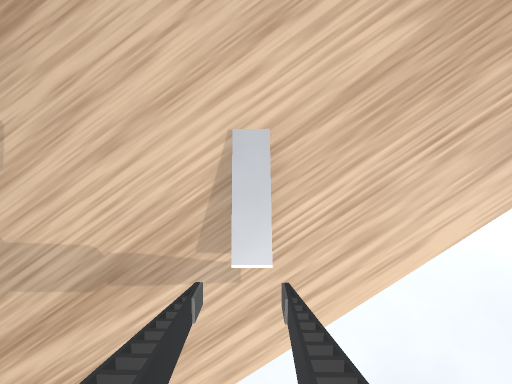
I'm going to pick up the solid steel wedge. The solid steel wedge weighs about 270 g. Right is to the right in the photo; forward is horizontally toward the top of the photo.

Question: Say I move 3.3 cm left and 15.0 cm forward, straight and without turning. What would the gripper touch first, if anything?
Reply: Nothing

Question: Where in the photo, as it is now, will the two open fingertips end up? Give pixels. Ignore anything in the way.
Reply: [140, 42] and [225, 42]

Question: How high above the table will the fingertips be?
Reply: 2.9 cm
